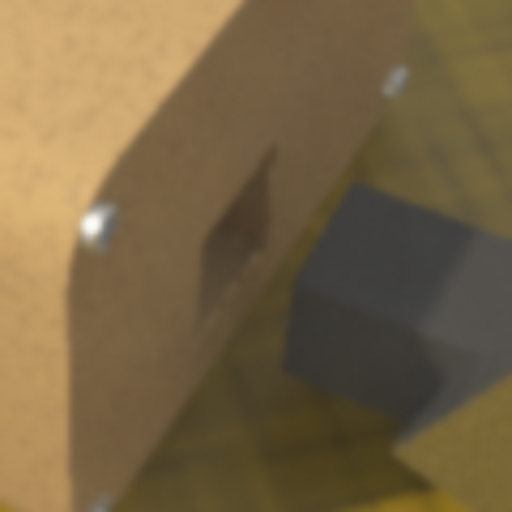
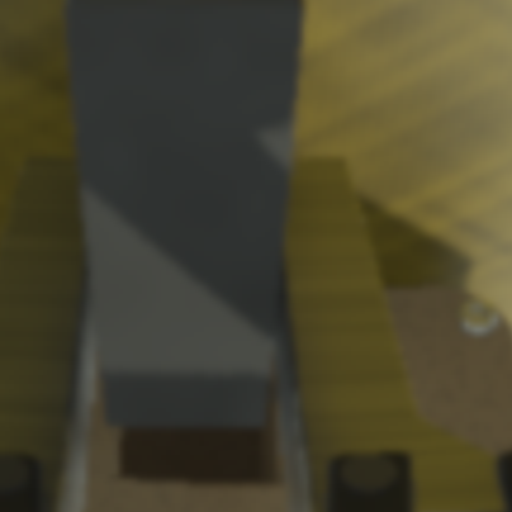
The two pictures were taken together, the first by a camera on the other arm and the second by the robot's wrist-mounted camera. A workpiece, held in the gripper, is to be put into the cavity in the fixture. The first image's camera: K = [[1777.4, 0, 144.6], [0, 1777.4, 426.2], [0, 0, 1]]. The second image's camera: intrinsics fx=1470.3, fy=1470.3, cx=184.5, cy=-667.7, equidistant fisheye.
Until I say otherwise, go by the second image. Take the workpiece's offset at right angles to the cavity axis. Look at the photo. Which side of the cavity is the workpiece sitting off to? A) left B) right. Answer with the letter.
A
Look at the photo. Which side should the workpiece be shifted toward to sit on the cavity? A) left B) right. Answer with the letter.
B
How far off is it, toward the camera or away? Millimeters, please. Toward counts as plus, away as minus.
-2.5 mm
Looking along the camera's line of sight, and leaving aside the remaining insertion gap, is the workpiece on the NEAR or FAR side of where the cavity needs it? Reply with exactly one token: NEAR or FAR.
FAR
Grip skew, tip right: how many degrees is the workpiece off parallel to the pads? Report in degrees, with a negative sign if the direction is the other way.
0
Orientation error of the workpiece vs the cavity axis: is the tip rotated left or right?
Right
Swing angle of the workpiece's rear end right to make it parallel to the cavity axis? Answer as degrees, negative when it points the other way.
+2
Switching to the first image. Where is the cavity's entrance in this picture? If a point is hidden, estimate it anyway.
[236, 244]
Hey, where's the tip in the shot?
[315, 277]
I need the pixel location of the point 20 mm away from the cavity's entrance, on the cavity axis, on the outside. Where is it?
[373, 303]
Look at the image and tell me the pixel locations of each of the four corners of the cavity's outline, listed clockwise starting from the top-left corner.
[277, 141], [264, 245], [195, 344], [203, 242]
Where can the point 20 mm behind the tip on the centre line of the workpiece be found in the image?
[457, 332]
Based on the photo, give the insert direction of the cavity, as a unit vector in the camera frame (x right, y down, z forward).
[-0.87, -0.41, 0.27]
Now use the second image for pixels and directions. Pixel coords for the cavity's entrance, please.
[199, 414]
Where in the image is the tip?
[184, 363]
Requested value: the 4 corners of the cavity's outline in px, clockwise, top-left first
[125, 346], [277, 351], [278, 482], [117, 477]
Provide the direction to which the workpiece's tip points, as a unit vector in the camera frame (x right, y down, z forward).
[0.00, 0.91, 0.41]
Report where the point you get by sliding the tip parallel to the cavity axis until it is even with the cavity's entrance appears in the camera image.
[181, 396]
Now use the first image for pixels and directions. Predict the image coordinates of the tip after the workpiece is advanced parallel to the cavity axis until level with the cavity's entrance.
[243, 246]
